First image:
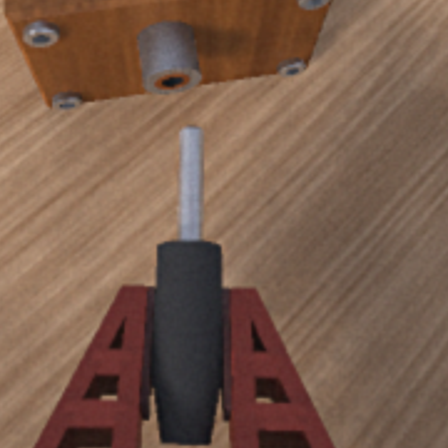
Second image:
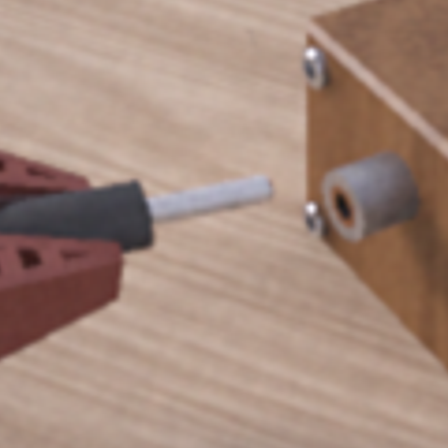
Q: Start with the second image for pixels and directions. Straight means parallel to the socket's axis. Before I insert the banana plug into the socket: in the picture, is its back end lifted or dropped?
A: Lifted
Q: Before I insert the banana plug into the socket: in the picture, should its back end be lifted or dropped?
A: Dropped
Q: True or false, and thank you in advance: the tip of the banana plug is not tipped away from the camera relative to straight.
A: True
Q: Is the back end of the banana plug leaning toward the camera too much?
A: No
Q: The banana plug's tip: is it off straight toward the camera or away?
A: Toward, by 7°.
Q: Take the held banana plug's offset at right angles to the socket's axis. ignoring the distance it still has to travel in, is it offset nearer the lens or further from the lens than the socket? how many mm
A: nearer the lens, 7.7 mm
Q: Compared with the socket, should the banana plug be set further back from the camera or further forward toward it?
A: Further back
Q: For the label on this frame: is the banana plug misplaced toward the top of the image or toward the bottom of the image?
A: Top
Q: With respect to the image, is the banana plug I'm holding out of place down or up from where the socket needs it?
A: up
